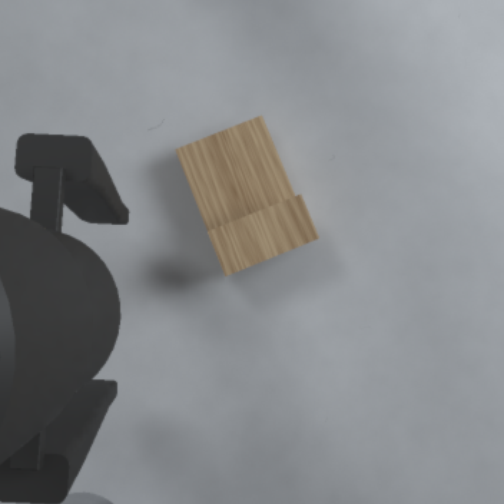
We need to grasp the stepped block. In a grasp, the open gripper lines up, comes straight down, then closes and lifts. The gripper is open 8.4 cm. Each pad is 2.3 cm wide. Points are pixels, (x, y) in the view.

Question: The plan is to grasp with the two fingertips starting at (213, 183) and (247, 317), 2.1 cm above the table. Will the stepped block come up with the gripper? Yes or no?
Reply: Yes
